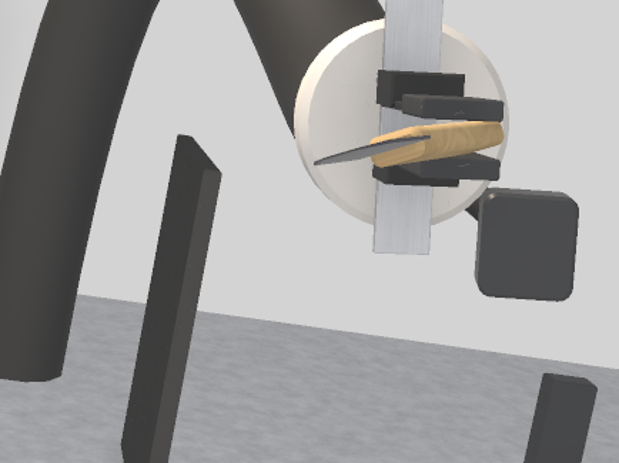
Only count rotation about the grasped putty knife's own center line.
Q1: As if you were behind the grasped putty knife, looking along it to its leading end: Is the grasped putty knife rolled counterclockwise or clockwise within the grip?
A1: clockwise
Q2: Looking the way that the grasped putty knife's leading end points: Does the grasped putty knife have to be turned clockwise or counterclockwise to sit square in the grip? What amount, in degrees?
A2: 19.3° counterclockwise
